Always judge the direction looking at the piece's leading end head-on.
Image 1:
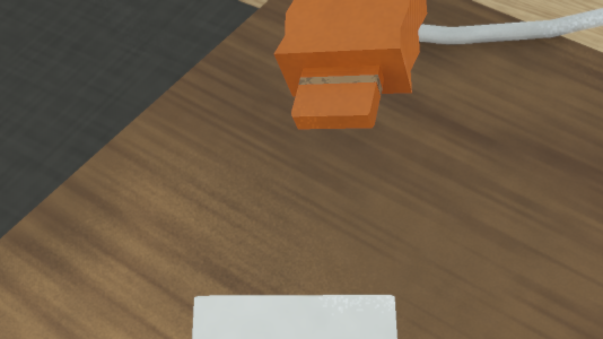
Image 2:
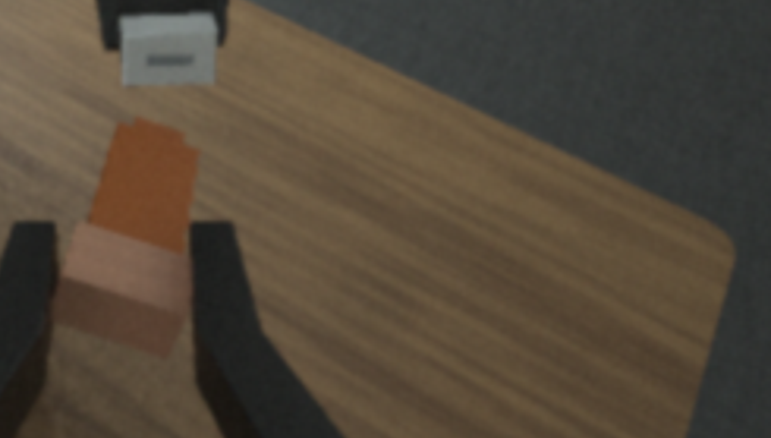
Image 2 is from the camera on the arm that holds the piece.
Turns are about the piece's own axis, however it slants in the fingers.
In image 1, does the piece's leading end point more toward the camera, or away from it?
Toward

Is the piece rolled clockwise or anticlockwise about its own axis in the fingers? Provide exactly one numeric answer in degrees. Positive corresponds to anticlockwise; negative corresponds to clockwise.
+18

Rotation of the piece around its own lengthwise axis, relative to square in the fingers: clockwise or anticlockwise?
Anticlockwise
